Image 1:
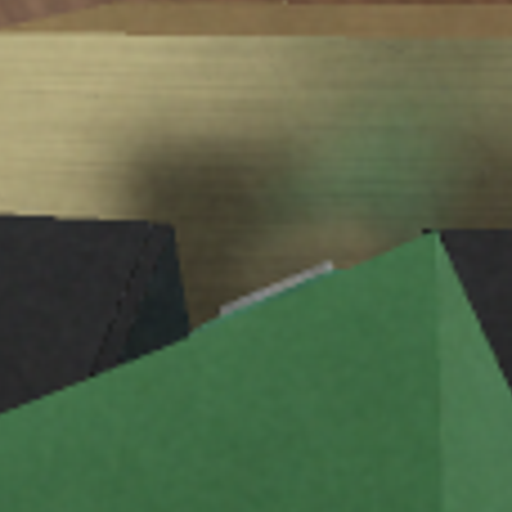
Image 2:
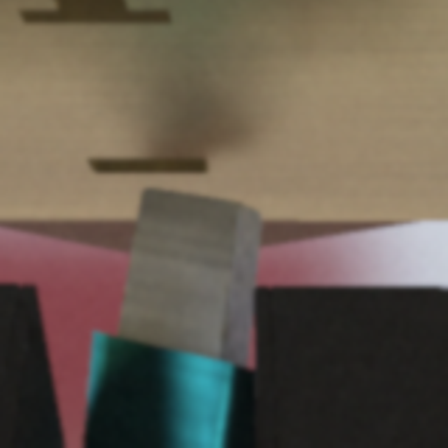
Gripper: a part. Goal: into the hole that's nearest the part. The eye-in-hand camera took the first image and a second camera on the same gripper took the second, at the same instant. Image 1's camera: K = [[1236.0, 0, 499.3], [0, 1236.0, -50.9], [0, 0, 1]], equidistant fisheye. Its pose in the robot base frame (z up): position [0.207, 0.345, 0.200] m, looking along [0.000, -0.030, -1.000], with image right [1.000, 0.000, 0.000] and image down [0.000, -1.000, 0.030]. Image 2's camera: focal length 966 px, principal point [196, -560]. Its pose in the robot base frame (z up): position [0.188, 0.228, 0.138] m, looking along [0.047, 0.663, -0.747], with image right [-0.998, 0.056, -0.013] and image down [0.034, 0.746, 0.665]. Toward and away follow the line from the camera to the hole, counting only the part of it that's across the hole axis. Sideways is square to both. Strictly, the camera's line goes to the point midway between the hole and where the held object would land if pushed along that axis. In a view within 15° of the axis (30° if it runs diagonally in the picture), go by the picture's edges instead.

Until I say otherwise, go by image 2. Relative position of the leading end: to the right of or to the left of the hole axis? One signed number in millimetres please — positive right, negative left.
4.0

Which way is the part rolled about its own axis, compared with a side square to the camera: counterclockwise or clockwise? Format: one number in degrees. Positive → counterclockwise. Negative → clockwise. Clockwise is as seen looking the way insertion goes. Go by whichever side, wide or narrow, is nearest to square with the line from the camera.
28

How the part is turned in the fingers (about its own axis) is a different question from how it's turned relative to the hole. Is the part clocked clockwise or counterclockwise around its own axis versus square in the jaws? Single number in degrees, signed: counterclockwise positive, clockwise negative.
24

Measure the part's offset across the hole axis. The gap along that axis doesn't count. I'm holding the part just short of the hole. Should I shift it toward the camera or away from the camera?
I should shift it toward the camera.

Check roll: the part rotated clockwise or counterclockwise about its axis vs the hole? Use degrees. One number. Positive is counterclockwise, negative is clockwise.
23

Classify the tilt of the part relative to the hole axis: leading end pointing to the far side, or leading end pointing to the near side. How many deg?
near side, 5 degrees

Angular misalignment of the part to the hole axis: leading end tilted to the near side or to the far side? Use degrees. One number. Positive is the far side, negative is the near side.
-5

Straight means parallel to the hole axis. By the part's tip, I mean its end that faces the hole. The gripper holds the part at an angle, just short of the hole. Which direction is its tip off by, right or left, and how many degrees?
Right, 9 degrees
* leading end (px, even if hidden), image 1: [287, 312]
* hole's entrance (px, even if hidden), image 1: [350, 320]
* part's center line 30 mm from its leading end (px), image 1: [285, 482]
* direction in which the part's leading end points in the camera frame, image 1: [-0.16, 0.04, 0.99]
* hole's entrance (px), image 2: [148, 166]
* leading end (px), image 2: [202, 199]
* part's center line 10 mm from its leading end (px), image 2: [177, 383]
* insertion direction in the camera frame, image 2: [0.01, -0.66, 0.75]
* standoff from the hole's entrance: 1.8 mm
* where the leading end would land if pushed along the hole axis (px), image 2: [202, 169]
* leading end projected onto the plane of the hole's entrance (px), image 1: [291, 304]

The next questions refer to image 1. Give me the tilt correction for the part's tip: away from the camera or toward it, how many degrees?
Toward the camera, 8°

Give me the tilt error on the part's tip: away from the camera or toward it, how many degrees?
Away from the camera, 8°
